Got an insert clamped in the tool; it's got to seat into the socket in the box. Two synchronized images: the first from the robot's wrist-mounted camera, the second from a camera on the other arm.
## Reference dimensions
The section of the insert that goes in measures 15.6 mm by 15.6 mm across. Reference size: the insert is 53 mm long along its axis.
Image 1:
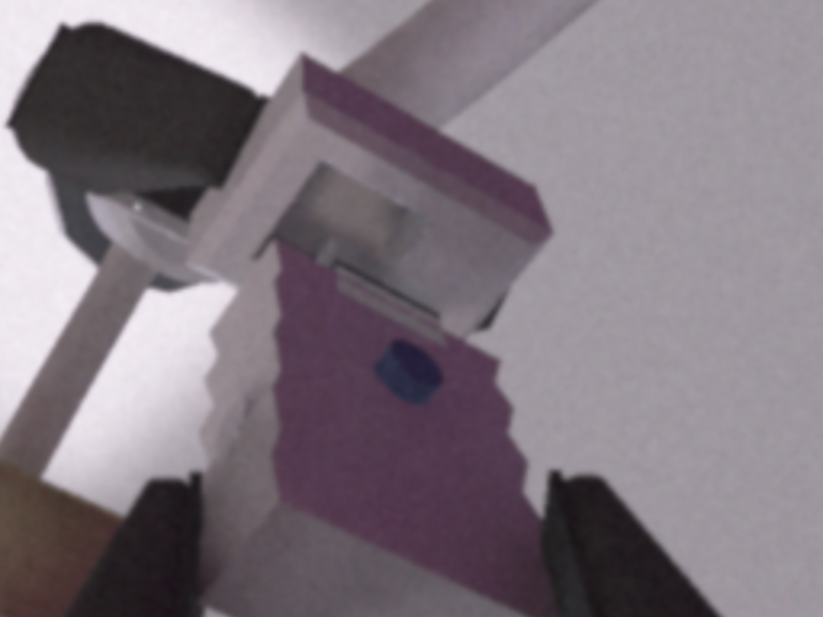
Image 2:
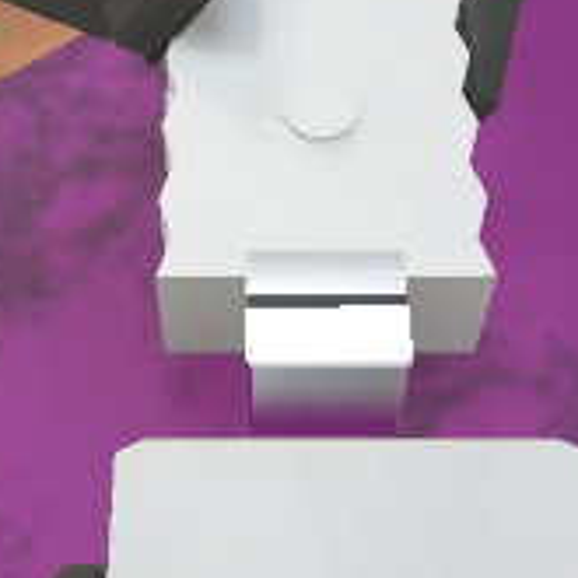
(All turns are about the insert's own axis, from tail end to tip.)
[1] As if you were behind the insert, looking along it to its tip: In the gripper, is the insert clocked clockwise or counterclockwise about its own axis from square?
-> clockwise
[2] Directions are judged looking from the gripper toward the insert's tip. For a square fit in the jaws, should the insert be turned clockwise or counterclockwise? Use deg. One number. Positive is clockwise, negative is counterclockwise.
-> -32
